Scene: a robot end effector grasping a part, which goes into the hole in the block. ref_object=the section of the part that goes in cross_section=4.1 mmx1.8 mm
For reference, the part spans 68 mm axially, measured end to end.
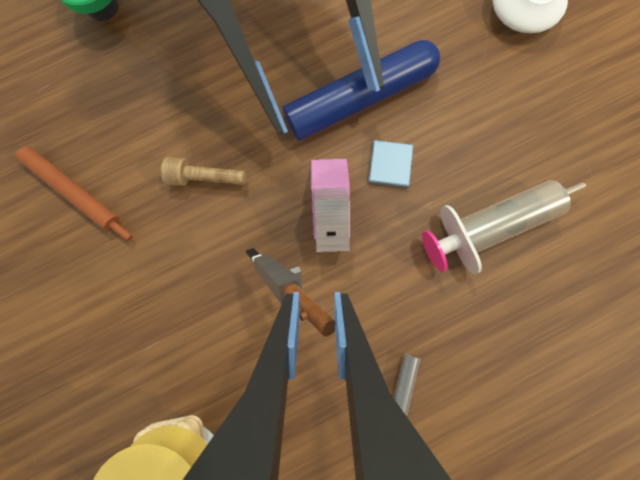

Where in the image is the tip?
[249, 250]

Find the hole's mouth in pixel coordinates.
[331, 233]

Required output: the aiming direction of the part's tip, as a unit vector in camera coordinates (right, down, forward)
[-0.54, -0.37, 0.76]

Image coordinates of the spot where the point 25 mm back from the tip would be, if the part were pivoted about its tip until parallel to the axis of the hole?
[240, 274]

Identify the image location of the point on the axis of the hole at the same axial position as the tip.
[331, 241]

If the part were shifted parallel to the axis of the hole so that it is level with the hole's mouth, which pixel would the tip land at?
[252, 243]

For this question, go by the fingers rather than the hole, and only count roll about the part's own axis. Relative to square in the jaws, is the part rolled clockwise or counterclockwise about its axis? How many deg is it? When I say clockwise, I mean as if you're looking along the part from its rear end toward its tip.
Can't tell exactly from this view: somewhere between 8.0° clockwise and 23.0° counterclockwise. A closer look or another angle would help.

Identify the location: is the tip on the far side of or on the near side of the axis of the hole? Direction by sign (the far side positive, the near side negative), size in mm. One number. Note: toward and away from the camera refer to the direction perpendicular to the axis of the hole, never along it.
11.5

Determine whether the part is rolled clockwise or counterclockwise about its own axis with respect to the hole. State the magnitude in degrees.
Unclear from this view: probably between 24.0° clockwise and 7.0° counterclockwise. I'd look again from closer, or from another side.
